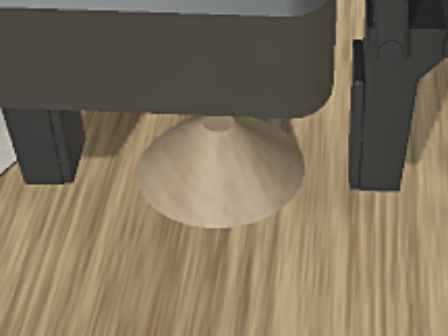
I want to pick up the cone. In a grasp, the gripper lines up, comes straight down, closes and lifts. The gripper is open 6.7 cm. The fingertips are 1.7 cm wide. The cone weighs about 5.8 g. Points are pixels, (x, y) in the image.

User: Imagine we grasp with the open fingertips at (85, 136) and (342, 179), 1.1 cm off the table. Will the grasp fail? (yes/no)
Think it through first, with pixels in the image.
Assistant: Way in: clear.
The fingers overlap it by 0.5 cm from their tips.
They meet a corner or a slope.
That's too steep for friction to hold.
Answer: yes
